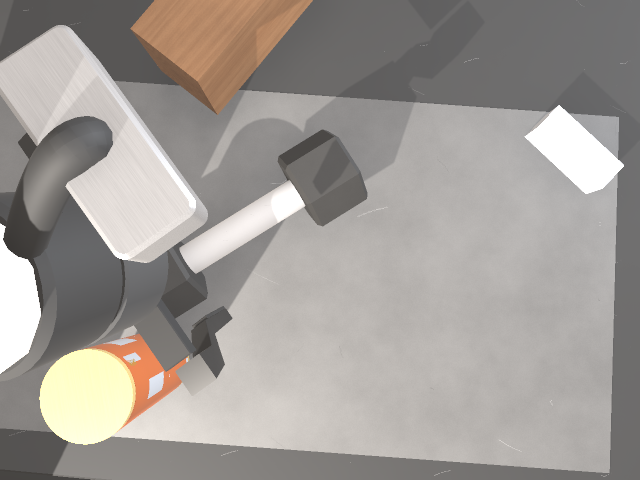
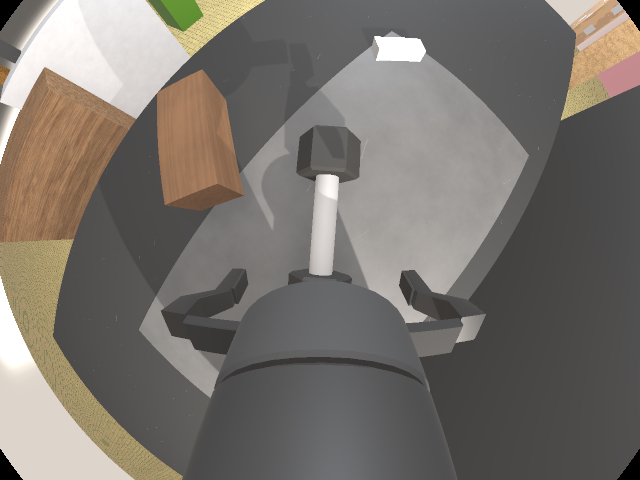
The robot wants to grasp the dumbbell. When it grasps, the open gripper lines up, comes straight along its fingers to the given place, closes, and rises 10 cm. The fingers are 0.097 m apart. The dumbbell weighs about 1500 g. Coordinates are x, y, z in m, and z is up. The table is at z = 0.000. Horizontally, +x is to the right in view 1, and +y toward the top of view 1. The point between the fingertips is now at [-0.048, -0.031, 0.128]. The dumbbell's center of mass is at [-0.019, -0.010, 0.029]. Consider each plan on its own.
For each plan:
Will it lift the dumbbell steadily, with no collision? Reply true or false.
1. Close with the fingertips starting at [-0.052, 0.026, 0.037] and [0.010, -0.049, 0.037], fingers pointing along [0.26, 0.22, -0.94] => false
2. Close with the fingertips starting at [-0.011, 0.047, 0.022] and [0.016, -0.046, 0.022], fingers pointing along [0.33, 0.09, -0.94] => false
